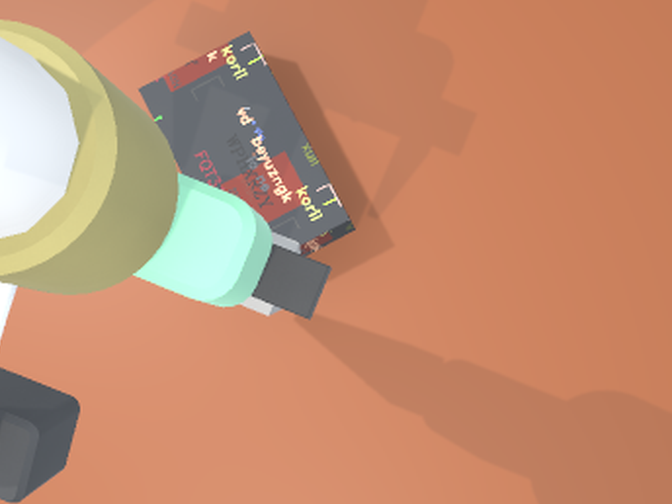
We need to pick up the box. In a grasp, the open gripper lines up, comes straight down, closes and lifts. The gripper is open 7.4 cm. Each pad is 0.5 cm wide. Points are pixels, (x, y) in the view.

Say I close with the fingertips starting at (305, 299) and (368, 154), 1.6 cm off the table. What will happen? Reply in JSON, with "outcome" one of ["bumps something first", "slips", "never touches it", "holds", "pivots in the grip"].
{"outcome": "slips"}
